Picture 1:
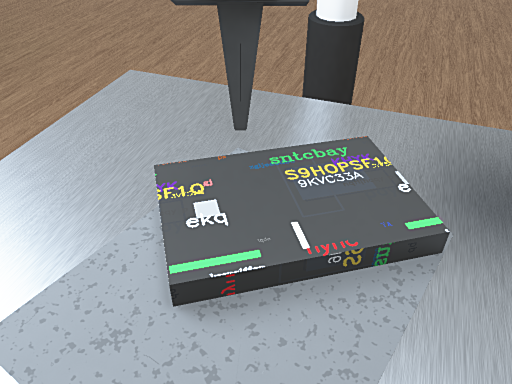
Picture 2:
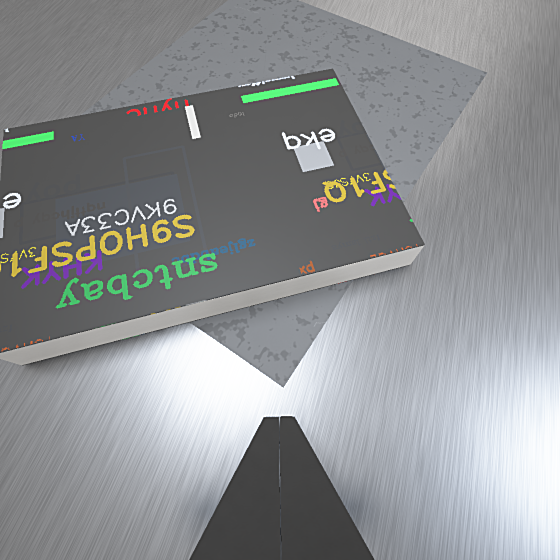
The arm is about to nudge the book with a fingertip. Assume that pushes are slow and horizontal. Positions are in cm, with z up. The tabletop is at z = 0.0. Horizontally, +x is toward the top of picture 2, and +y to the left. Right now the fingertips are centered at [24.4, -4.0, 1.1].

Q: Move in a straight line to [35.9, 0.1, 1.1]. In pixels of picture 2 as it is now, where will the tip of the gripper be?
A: [204, 197]

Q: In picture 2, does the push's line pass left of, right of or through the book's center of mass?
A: Through it

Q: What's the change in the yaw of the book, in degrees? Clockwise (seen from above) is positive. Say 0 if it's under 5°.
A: 0

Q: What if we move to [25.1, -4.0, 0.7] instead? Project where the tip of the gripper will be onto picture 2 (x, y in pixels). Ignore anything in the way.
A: [278, 404]

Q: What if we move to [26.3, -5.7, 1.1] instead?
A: [317, 375]

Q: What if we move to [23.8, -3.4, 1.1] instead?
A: [264, 436]
